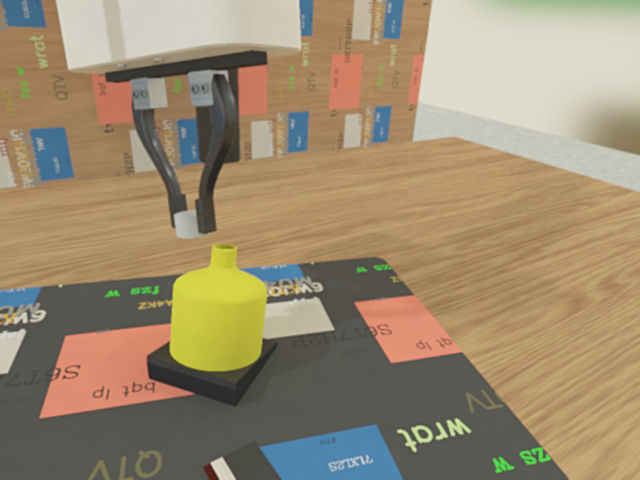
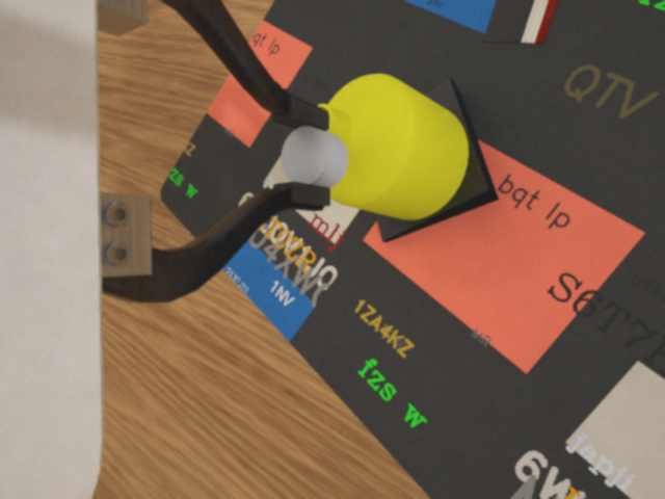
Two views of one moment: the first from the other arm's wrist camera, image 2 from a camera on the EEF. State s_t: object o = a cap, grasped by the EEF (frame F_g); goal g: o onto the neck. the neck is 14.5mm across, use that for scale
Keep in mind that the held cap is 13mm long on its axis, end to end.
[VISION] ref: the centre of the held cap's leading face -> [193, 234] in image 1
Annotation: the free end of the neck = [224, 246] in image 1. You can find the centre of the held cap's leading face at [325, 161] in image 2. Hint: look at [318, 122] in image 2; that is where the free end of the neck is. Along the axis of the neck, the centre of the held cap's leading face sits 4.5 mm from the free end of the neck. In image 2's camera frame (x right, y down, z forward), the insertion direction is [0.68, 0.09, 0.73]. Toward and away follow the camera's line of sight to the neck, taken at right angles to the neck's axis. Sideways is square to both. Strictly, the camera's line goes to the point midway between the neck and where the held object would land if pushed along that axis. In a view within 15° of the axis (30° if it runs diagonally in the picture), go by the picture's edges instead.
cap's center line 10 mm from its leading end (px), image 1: [191, 217]
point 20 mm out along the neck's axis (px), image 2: [277, 106]
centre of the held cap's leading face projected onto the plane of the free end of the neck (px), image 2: [334, 164]
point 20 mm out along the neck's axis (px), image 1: [227, 213]
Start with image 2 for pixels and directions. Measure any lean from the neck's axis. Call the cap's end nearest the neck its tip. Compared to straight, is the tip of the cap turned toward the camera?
No
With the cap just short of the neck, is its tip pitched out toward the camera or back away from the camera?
Back away from the camera
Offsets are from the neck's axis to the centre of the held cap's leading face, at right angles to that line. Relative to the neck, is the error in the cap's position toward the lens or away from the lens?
Toward the lens
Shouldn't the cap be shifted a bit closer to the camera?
No
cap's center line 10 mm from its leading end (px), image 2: [308, 157]
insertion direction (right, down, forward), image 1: [-0.13, 0.96, 0.23]
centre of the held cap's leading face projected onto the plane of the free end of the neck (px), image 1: [193, 241]
